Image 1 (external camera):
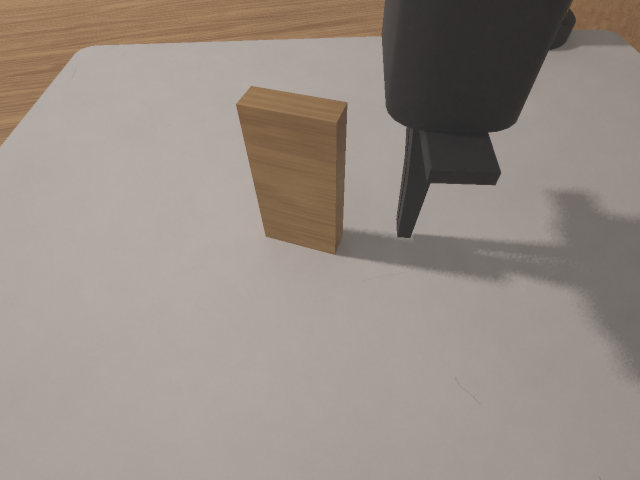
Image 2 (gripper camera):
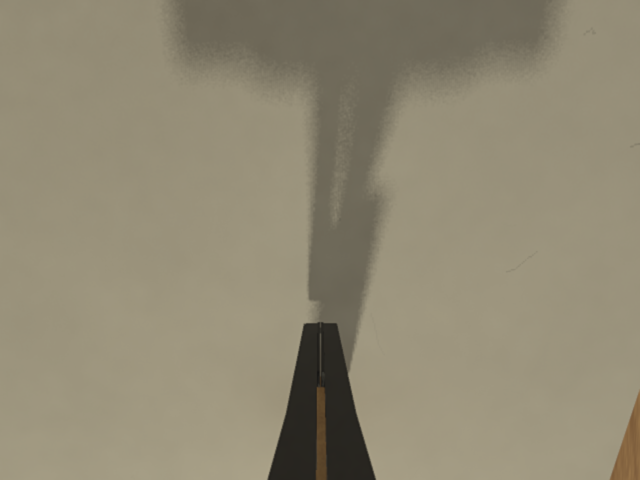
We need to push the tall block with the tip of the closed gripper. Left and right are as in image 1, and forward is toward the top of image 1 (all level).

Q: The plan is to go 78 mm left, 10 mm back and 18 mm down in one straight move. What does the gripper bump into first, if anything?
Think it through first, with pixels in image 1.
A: Path of the gripper's tip: (402, 229) to (276, 262)
Height above the table: 10 mm to -8 mm
After 28 mm, a finger hits the tall block at (346, 102).
Answer: The tall block
